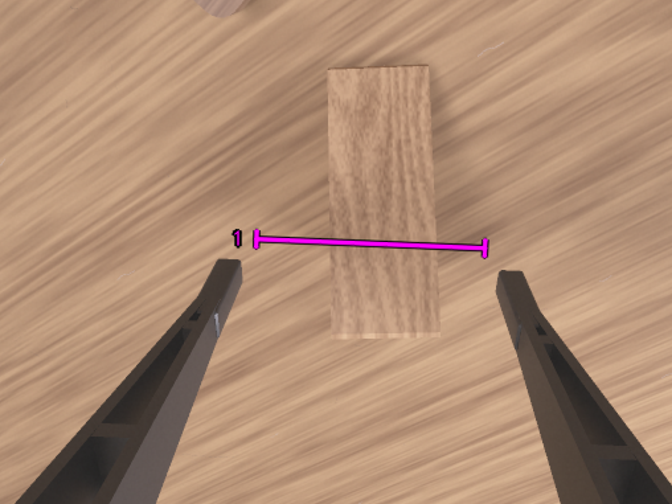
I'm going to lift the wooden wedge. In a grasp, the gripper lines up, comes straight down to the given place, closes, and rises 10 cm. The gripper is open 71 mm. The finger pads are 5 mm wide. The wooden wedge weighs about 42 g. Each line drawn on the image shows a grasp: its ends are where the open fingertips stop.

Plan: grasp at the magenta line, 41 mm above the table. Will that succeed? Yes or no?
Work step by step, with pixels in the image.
Open fingertips: [256, 239] and [484, 248]
Way in: clear.
Between the pads: nothing. They close 7 mm short of it.
Answer: No
